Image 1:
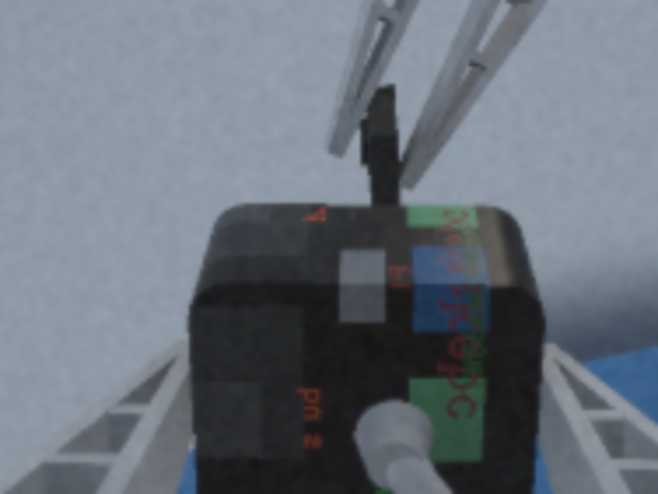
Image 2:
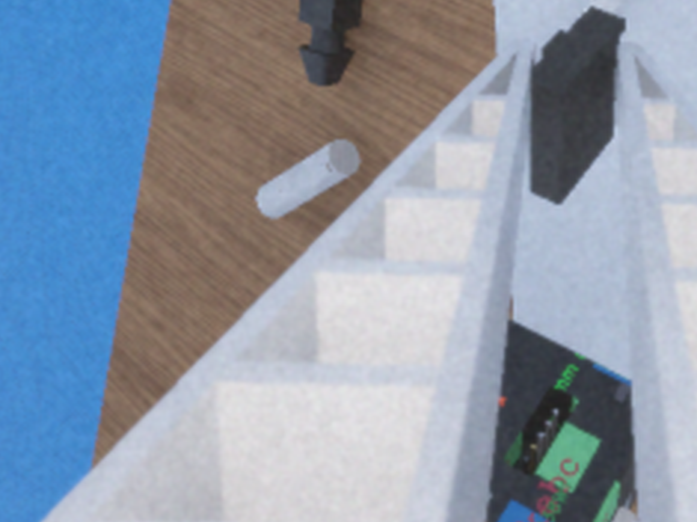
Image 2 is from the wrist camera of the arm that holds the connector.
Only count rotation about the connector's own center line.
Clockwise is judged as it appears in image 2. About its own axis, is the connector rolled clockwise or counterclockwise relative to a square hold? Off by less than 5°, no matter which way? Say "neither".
Clockwise
